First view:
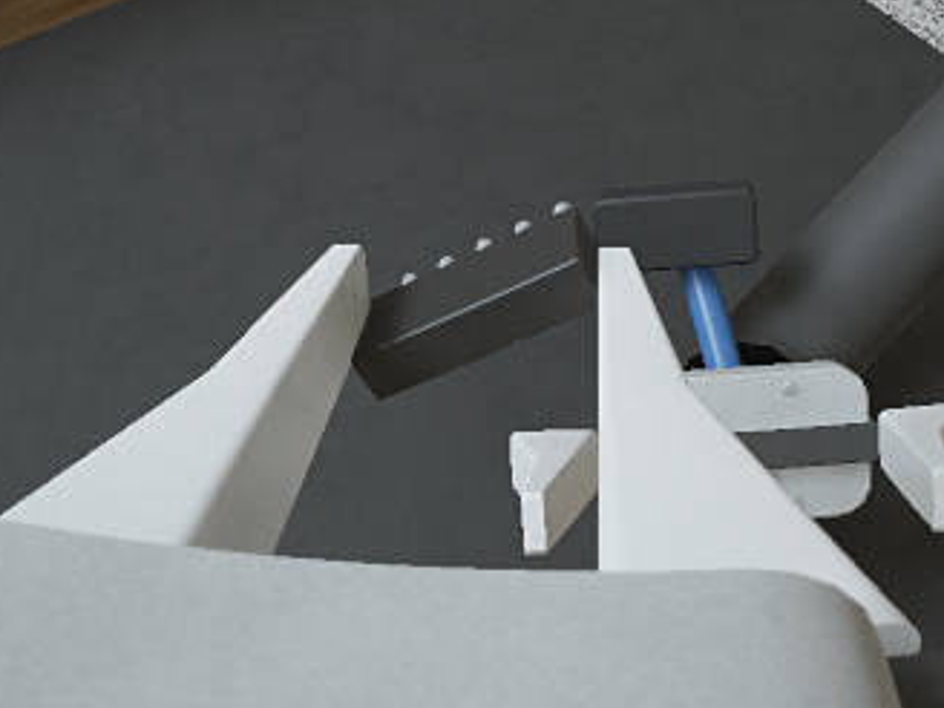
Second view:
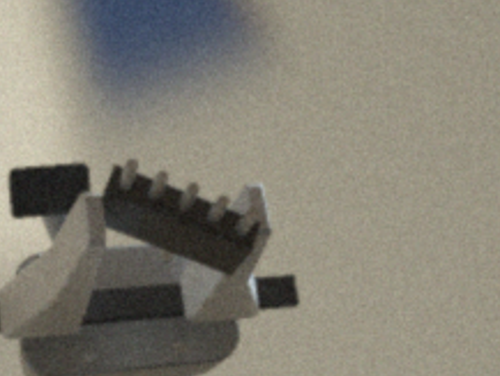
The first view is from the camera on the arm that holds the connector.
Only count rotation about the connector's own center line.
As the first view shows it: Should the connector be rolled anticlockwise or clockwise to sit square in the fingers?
Clockwise

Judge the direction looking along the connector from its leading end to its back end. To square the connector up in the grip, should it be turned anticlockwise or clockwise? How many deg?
Anticlockwise, 26 deg

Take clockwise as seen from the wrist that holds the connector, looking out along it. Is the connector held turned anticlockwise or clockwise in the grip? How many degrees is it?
Anticlockwise, 26 deg

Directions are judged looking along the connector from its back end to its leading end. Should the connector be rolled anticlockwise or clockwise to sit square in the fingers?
Clockwise

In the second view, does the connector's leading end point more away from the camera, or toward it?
Toward
